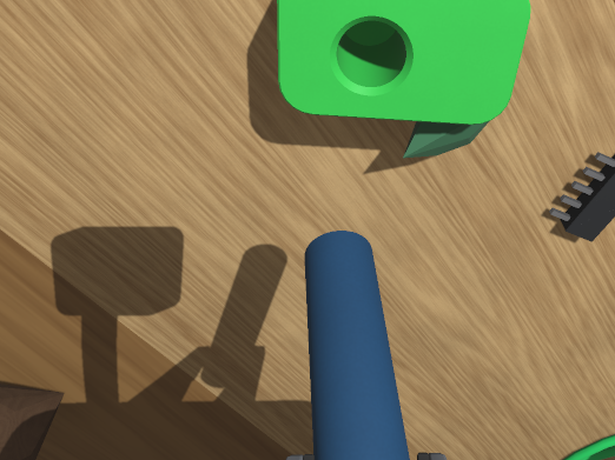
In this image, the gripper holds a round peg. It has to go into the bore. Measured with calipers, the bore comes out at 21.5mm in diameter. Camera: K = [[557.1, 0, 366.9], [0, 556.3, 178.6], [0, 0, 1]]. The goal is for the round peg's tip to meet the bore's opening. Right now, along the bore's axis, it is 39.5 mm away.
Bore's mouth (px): [371, 57]
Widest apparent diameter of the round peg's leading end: 53 px
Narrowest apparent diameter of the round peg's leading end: 37 px

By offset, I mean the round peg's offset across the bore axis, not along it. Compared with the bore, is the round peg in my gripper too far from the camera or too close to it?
It's too far from the camera.
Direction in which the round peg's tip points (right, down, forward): [-0.12, -0.62, 0.78]

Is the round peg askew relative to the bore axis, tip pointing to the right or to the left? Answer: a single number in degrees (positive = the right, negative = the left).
-6.4
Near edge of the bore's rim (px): [372, 22]
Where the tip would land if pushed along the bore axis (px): [341, 175]
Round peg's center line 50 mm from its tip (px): [356, 413]

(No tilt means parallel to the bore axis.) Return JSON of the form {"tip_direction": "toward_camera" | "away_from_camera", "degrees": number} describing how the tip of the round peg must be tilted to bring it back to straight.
{"tip_direction": "away_from_camera", "degrees": 4.5}

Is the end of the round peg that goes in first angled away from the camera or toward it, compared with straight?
toward
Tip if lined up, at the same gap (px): [374, 117]
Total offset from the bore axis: 44.1 mm
